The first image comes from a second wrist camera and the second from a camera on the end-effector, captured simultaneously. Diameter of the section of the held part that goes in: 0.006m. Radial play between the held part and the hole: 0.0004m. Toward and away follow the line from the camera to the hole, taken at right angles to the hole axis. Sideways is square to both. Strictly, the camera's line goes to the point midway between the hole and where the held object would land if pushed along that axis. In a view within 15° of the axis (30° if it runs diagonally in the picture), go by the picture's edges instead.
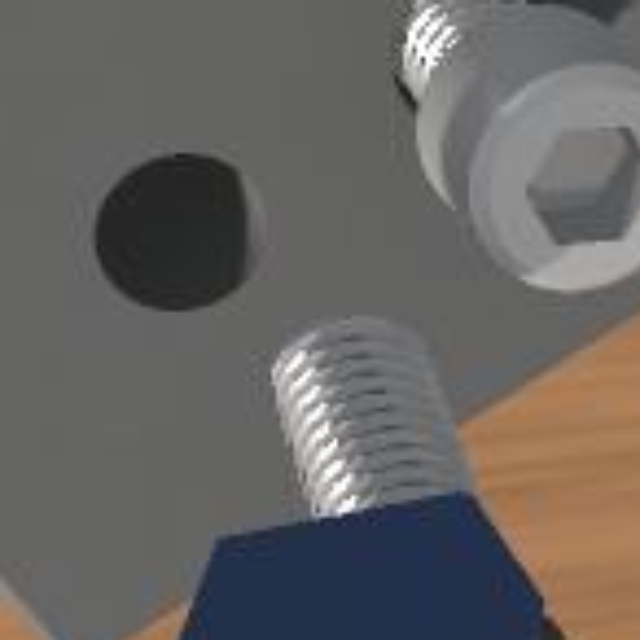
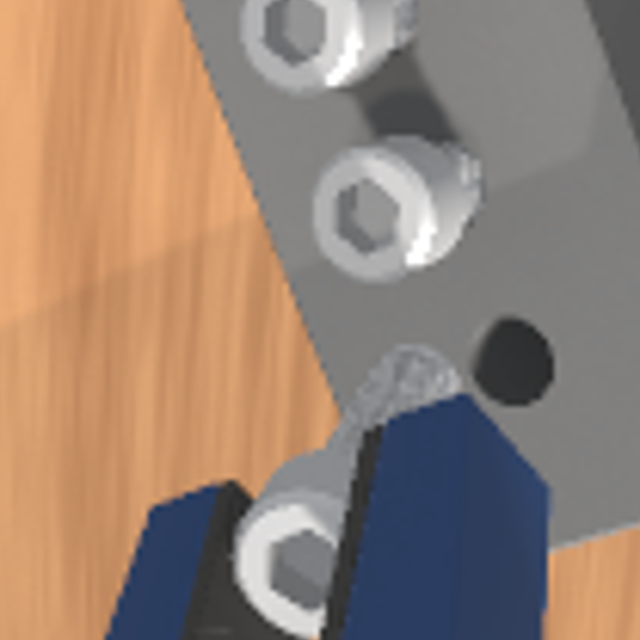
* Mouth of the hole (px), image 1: (181, 233)
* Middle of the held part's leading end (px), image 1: (349, 372)
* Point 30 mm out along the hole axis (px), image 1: (465, 631)
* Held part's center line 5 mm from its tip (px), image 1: (382, 465)
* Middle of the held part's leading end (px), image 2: (417, 384)
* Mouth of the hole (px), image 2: (511, 362)
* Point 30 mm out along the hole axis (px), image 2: (312, 485)
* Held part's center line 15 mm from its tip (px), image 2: (359, 482)
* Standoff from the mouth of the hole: 14 mm
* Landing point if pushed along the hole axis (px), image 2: (500, 335)
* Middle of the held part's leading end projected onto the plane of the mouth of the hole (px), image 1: (226, 206)
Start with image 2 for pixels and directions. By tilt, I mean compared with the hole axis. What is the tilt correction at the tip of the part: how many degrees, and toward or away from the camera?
6° toward the camera
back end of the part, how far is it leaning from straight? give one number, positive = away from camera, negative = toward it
-6°
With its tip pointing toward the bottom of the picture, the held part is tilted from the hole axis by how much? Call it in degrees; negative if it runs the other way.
-13
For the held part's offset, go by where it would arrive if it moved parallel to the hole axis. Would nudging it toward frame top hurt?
Yes
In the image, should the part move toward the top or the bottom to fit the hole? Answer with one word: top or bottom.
bottom
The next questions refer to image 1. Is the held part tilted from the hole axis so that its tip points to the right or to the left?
Right
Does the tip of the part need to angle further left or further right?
Further left
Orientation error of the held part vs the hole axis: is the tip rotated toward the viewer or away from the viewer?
Toward
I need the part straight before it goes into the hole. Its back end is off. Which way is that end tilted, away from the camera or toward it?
Away from the camera.
